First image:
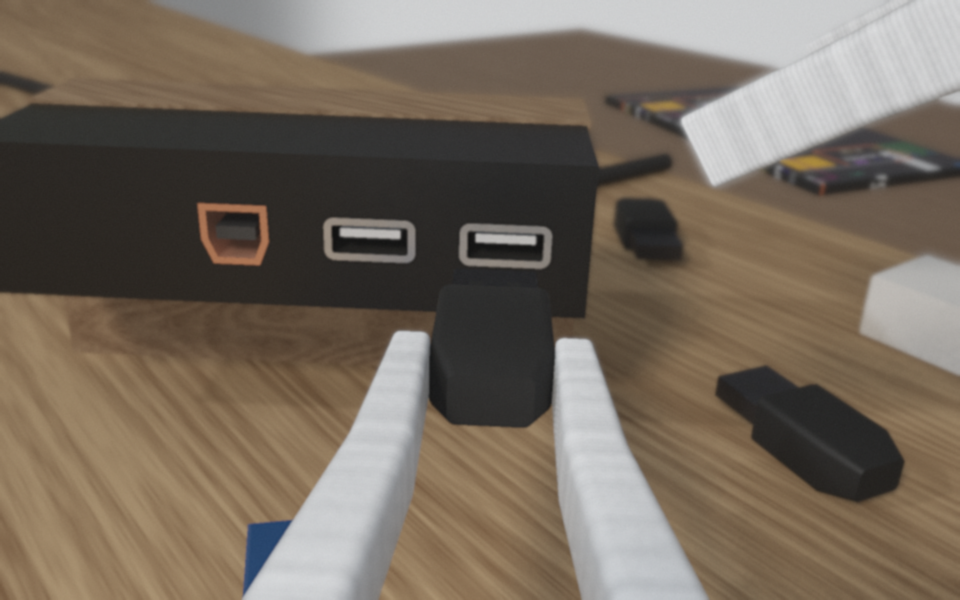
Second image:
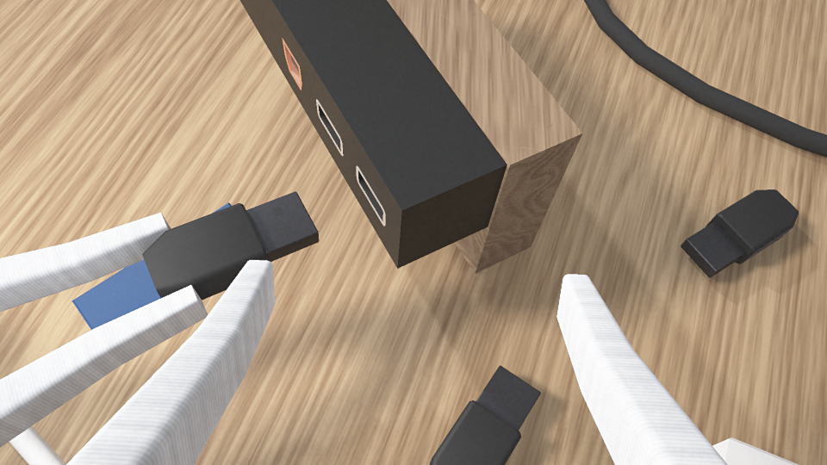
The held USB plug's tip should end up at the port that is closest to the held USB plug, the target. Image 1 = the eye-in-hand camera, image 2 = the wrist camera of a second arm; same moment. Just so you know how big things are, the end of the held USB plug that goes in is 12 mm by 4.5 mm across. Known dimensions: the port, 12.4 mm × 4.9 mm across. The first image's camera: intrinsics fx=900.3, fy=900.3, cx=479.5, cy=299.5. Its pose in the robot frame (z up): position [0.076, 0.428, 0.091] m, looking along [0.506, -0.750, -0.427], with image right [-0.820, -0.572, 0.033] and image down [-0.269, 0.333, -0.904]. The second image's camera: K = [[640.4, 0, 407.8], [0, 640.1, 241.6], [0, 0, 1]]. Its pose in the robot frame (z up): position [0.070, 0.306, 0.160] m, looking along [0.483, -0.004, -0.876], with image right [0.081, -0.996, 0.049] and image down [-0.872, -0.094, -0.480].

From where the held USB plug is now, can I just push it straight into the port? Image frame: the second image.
Not yet. Move the held USB plug 1 mm down in the image and 1 mm closer to the camera. Then slide it straight in.
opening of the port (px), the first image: x=505, y=246
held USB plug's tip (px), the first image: x=494, y=283
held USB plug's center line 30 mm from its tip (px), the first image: x=491, y=381
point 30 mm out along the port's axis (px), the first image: x=503, y=331
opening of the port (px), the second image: x=370, y=195
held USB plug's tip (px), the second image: x=307, y=216
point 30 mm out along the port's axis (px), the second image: x=246, y=248
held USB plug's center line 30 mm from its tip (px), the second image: x=175, y=269
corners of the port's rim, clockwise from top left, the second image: x=358, y=169, x=383, y=211, x=383, y=222, x=358, y=181
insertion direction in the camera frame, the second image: [0.88, -0.40, 0.27]
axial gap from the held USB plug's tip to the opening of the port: 15 mm
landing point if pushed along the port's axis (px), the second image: x=367, y=191
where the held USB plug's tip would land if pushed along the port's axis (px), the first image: x=496, y=245
